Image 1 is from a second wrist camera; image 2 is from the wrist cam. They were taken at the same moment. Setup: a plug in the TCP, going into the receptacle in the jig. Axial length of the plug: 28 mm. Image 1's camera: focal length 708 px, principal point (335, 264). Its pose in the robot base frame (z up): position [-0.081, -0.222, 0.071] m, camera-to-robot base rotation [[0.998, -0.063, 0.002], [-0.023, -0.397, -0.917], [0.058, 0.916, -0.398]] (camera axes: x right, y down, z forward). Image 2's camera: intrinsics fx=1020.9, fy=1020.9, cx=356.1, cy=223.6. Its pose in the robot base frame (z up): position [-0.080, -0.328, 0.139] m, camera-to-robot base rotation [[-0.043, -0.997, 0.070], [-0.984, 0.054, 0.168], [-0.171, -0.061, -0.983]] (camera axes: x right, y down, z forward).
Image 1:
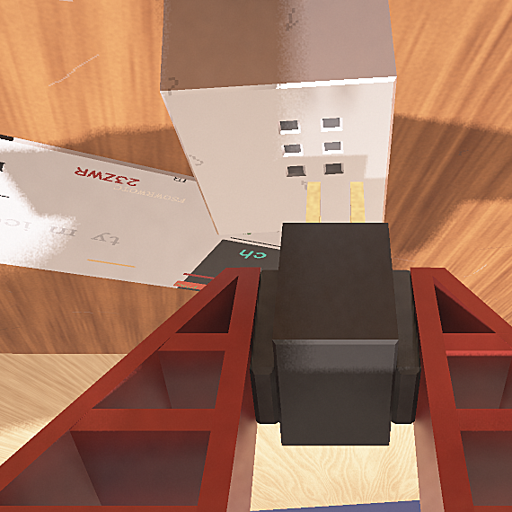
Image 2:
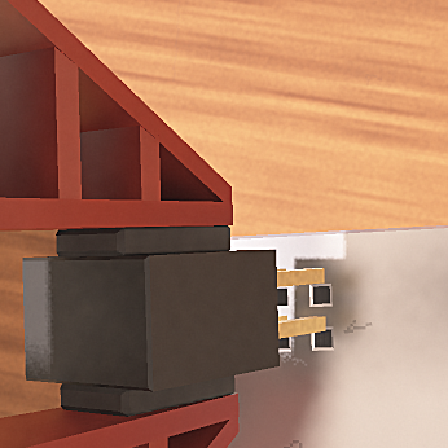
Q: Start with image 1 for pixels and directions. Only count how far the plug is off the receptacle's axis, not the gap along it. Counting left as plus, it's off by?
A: -2.3 mm

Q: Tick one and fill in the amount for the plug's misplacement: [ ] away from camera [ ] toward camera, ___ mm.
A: Away from camera, 2.6 mm

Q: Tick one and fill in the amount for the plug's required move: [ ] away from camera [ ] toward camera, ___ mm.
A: Toward camera, 2.6 mm

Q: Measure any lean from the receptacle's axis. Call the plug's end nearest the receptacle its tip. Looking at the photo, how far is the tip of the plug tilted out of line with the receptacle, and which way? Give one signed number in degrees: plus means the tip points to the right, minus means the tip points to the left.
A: 3°

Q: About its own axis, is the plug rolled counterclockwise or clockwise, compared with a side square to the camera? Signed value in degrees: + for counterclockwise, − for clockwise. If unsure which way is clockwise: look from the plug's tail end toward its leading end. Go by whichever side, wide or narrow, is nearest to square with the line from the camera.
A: 0

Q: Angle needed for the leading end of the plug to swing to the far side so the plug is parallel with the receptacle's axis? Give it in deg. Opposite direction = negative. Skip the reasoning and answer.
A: -25

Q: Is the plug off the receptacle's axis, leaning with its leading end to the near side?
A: No
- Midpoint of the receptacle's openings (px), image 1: (312, 149)
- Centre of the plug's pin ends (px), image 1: (335, 220)
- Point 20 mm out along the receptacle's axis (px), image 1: (320, 297)
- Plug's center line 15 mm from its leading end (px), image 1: (335, 306)
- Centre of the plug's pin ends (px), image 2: (281, 298)
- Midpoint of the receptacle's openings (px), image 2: (279, 318)
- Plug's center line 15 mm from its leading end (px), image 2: (184, 309)
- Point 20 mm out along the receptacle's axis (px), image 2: (229, 324)
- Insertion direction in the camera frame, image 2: [0.17, 0.06, 0.98]
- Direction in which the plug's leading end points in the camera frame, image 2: [0.57, -0.01, 0.83]
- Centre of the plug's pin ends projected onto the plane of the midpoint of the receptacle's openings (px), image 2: (300, 298)
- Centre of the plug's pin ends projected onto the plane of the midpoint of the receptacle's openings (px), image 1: (331, 159)
